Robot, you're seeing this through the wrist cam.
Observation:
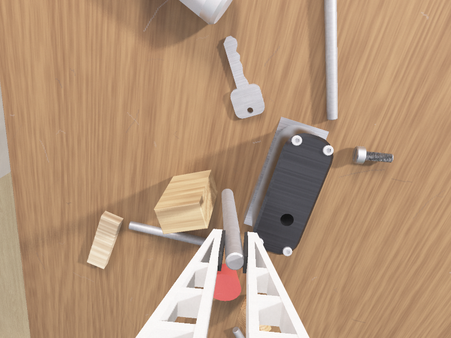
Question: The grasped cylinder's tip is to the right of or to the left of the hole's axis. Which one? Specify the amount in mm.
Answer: 32.9 mm left
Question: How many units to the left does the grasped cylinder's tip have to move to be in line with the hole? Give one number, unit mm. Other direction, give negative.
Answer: -32.9
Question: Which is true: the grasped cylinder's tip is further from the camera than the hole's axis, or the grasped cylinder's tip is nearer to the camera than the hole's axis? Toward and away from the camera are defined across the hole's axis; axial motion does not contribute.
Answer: Nearer
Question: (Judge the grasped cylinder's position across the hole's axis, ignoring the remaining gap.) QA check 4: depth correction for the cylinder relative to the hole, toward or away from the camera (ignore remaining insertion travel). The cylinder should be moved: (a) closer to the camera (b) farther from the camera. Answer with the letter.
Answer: b
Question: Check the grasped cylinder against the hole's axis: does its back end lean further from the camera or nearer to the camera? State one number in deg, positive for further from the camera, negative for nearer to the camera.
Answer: -1
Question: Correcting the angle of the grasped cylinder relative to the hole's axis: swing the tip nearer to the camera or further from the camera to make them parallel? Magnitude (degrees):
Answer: 1° nearer
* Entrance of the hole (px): (287, 219)
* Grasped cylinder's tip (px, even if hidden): (227, 193)
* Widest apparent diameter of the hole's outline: 13 px
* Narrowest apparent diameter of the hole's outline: 12 px
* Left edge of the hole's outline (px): (280, 220)
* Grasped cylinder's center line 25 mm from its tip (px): (229, 209)
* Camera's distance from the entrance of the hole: 19.5 cm
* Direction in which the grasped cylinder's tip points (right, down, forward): [-0.03, -0.23, 0.97]
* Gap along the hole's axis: 3.2 mm
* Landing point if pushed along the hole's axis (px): (227, 192)
